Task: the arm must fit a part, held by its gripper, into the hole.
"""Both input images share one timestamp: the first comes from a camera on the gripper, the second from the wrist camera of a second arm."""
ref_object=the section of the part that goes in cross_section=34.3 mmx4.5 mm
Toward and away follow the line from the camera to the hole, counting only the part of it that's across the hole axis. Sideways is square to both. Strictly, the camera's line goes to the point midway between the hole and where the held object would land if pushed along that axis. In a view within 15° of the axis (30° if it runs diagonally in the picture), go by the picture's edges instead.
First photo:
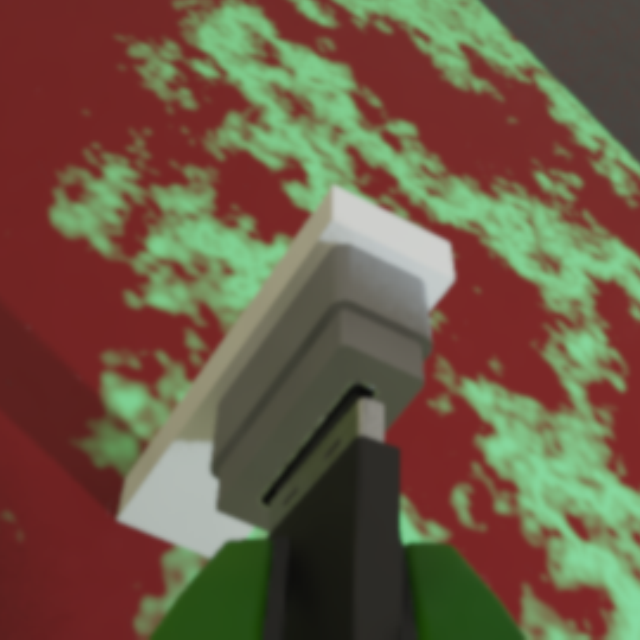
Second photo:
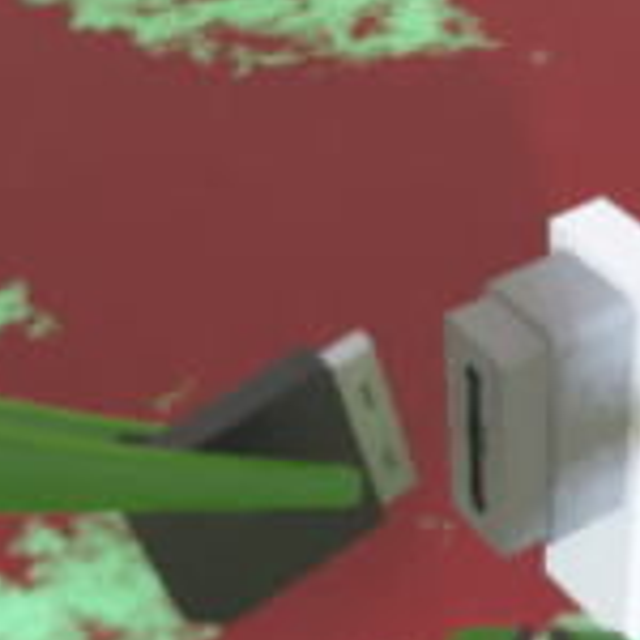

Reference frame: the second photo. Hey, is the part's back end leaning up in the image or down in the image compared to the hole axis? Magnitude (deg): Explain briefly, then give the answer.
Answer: Leading end at (389,409)
30 mm back along its center line: (237,507)
If it were straight, that would be at (226,481)
The difference has a component of 28.1 px down in the image
At about 6.37 px/mm, that's 28.1 / 6.37 = 4.4 mm
Its back end leans asin(4.4 / 30) = 8° that way, so its leading end points up in the image
Answer: 8° down
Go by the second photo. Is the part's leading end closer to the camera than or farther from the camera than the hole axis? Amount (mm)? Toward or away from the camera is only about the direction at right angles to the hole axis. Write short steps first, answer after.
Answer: The second photo: leading end at (389,409), hole at (476,442)
The first photo: leading end at (324,456), hole at (315,448)
Let g be the gap along the axis, d the offset away from the second photo's camera, and s the offset downward in the second photo
s ≈ -11.3 mm
In the second photo it looks 10.3 mm out along the axis: 0.92 g + 0.39 d + 0.01 s = 10.3
In the first photo it looks 1.5 mm across the axis (right is positive): -0.95 d + 0.33 s = 1.5
Solving: g = 13.7 mm, d = -5.5 mm
Answer: 5.5 mm closer
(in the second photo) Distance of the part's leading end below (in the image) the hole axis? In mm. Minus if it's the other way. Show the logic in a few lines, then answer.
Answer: Leading end at (389,409), hole at (476,442)
Gap along the axis ≈ 13.7 mm
Pushed straight in, it lands at (458,377)
Its miss has a component of 66.7 px up in the image
Scale that way ≈ 5.88 px/mm
Offset = 66.7 / 5.88 = 11.3 mm
Answer: -11.3
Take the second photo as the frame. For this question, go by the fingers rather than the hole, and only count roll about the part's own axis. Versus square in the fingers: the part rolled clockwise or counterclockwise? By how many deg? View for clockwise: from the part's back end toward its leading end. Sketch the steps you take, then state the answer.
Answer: Across its leading end, its midline runs from (381,402) to (397,415)
Square in the fingers, that would run from (383,407) to (394,410)
So it's rolled about 26° clockwise
Answer: 26° clockwise
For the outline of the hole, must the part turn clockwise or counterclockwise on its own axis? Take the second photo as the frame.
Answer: clockwise
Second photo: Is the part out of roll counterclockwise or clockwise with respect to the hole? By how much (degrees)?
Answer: 4° counterclockwise
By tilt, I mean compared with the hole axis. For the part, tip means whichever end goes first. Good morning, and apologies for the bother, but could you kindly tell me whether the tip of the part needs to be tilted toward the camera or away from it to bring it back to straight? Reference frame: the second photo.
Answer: Away
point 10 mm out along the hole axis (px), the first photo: (314,493)
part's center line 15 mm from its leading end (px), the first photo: (320,543)
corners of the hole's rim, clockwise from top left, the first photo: (354,380), (378,391), (280,511), (257,502)
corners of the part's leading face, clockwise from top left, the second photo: (356,326), (372,340), (419,483), (404,470)
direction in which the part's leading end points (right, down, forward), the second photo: [0.77, -0.45, 0.46]
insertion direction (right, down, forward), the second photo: [0.81, -0.29, 0.51]
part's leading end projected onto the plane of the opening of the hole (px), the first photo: (325,395)
